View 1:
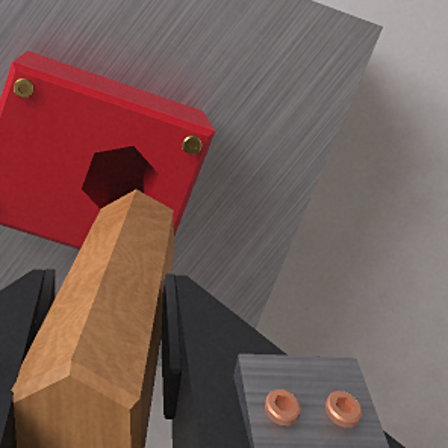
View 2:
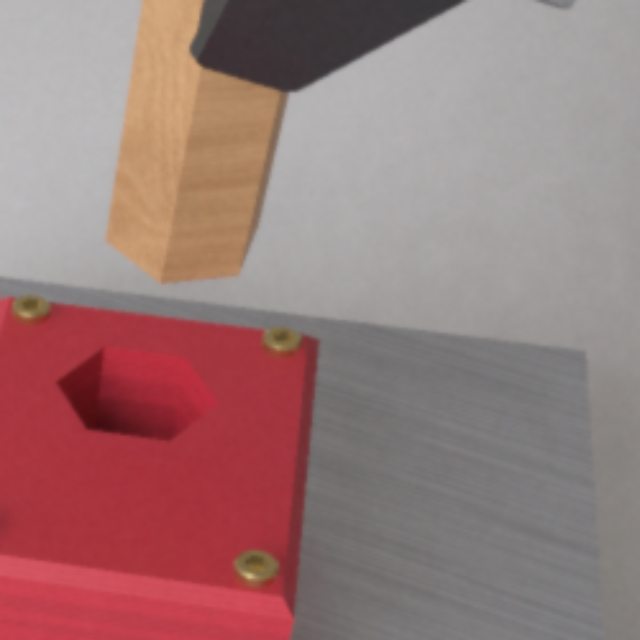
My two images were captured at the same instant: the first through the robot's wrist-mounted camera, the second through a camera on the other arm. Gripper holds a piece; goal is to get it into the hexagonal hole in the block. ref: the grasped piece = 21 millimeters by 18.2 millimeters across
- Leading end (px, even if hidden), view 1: (138, 227)
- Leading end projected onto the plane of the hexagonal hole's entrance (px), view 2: (161, 371)
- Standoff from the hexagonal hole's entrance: 21.5 mm
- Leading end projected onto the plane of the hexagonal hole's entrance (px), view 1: (136, 197)

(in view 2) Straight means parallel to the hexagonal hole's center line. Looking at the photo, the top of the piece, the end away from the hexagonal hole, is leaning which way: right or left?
right

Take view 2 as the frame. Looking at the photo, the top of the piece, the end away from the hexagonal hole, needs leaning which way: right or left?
left
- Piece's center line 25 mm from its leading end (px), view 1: (123, 274)

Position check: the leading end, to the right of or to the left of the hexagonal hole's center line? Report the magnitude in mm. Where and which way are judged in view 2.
3.1 mm right

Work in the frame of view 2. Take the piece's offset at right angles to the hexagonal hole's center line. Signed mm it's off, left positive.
-3.1 mm

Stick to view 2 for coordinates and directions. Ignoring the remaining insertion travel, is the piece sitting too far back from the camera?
Yes.
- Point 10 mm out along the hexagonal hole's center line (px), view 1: (120, 194)
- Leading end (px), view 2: (180, 240)
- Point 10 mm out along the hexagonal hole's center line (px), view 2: (144, 333)

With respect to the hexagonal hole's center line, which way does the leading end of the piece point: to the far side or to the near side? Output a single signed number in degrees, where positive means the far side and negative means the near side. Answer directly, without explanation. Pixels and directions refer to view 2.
8
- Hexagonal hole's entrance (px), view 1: (120, 181)

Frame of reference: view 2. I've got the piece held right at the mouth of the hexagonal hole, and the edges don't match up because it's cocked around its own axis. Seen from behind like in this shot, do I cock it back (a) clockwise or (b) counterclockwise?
a

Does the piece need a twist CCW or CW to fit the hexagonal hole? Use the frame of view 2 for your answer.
It needs a 21° twist CW.
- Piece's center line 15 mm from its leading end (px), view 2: (198, 150)
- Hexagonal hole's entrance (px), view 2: (136, 392)

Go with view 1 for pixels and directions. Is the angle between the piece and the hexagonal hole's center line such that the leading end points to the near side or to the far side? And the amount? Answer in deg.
1 deg to the far side

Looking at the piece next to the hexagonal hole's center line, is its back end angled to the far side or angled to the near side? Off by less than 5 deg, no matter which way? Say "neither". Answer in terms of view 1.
neither

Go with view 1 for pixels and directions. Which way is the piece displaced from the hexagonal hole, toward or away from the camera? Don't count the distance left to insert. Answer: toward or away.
away
